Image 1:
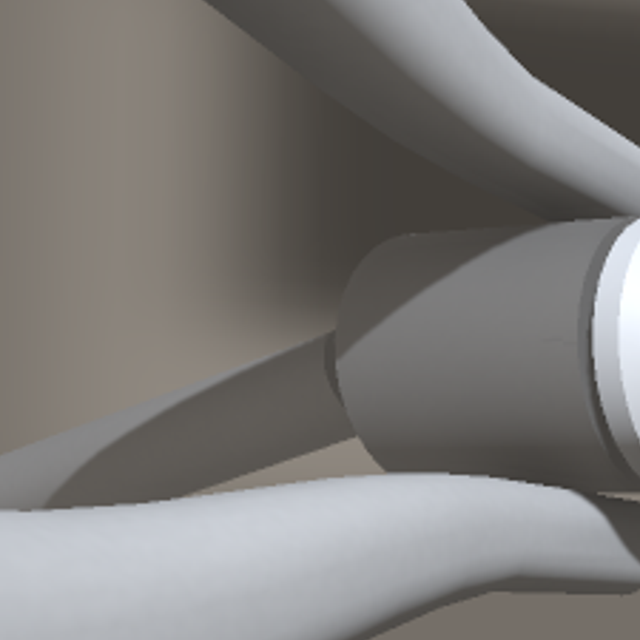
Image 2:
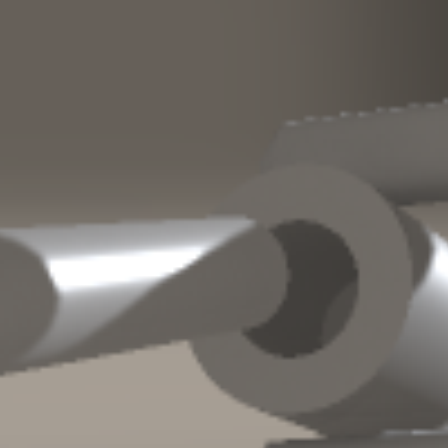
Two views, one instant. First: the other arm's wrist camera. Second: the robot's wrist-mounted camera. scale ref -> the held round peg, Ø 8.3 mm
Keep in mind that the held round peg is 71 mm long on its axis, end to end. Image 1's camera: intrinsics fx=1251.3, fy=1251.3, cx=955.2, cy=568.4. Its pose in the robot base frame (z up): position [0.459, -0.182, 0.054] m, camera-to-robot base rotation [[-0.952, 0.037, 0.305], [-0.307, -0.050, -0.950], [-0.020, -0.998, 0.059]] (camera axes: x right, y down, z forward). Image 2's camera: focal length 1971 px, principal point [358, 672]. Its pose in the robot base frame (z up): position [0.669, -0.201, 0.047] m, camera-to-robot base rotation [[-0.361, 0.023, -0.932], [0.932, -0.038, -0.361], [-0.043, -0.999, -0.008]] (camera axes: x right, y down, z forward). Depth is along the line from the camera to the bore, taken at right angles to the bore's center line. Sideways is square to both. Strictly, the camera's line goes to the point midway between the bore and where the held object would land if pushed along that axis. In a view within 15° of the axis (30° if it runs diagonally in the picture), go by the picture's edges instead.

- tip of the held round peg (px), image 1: [364, 377]
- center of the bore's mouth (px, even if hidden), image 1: [434, 365]
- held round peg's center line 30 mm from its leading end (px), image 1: [88, 476]
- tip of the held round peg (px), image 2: [236, 273]
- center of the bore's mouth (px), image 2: [294, 289]
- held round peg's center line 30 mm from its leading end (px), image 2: [45, 296]
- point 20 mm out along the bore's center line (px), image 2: [180, 227]
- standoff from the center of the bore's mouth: 7.9 mm
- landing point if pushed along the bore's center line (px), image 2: [278, 296]
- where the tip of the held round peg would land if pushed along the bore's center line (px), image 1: [446, 374]
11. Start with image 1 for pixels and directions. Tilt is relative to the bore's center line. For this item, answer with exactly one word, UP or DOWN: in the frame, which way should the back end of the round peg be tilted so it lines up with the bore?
UP
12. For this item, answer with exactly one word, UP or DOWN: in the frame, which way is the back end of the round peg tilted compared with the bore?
DOWN
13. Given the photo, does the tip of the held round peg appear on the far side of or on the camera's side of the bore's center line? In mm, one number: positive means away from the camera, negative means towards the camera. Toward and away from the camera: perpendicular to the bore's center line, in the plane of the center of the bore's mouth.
+1.2
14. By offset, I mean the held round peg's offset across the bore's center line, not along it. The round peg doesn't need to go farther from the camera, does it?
No, it doesn't.
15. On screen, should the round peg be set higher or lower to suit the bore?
higher
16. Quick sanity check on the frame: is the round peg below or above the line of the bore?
Below
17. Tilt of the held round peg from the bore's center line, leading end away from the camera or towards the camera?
away
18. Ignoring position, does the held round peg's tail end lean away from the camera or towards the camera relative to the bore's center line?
towards
